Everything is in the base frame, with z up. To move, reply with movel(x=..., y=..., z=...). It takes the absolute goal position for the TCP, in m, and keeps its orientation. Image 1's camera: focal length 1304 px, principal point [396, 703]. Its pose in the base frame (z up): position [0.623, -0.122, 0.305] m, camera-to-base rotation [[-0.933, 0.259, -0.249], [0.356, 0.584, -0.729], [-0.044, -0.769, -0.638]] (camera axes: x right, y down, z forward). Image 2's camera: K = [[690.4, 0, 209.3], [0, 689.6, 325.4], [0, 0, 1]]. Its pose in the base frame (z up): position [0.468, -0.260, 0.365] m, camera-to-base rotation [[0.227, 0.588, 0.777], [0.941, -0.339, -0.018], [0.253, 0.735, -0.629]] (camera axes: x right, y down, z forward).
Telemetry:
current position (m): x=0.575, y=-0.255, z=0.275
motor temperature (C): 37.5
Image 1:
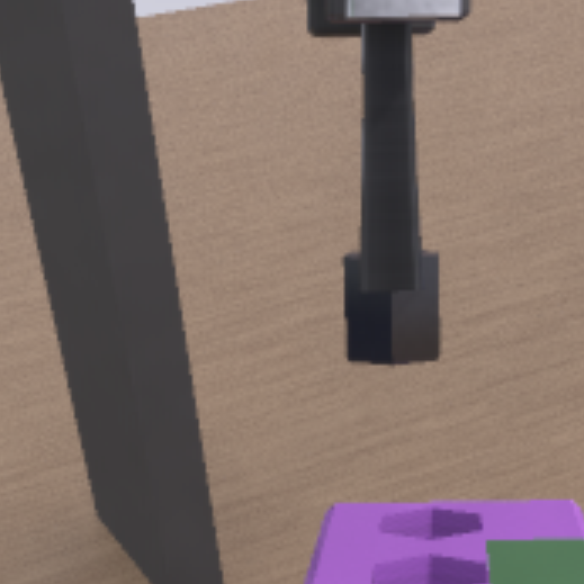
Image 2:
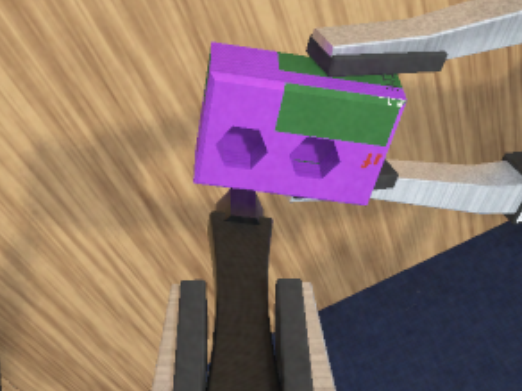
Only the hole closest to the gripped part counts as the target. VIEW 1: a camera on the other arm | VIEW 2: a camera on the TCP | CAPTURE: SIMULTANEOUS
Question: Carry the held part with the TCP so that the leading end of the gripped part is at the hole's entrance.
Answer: movel(x=0.574, y=-0.249, z=0.257)
